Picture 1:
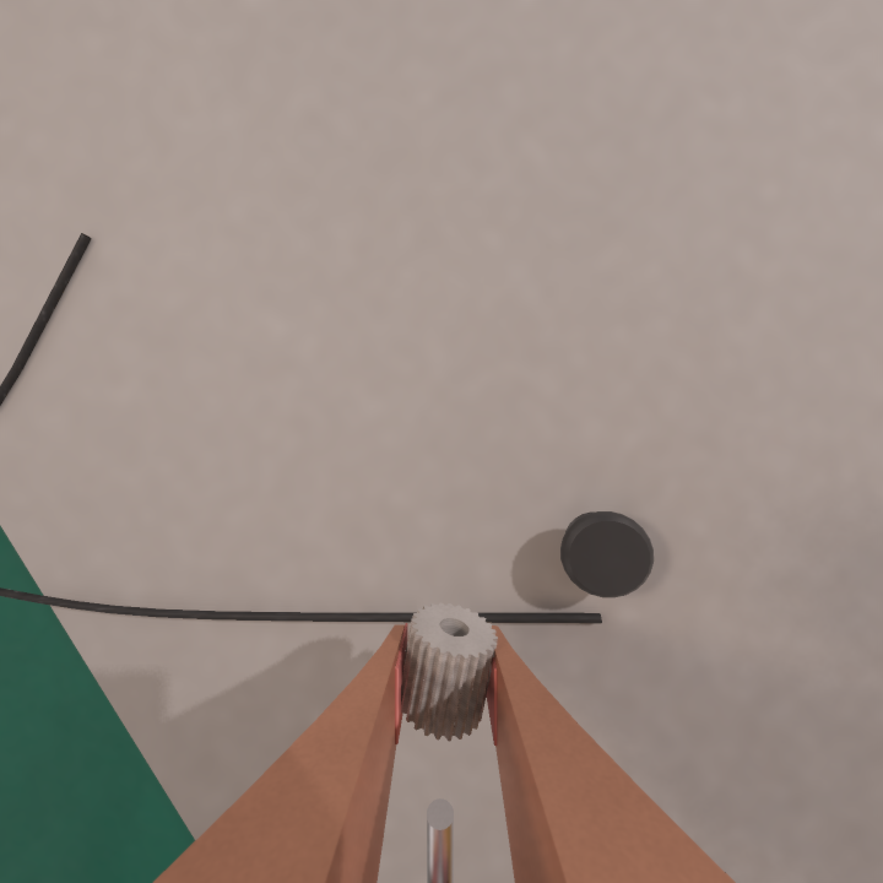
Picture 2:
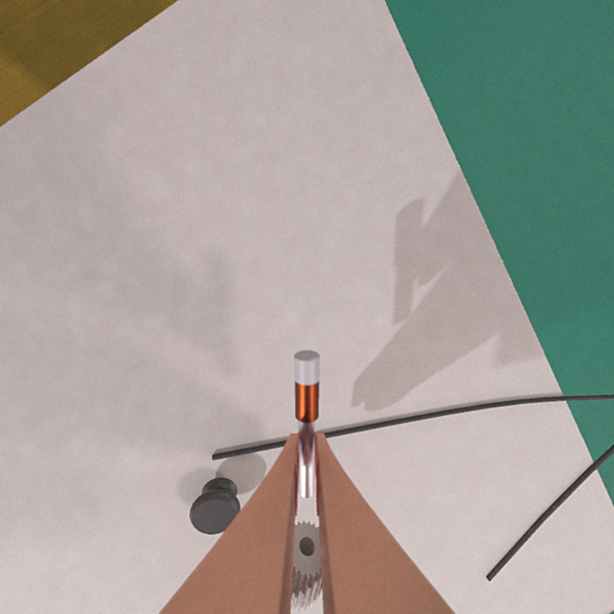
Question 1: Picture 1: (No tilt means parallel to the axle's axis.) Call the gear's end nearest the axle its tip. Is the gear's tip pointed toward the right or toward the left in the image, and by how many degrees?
Toward the left, 10.7°
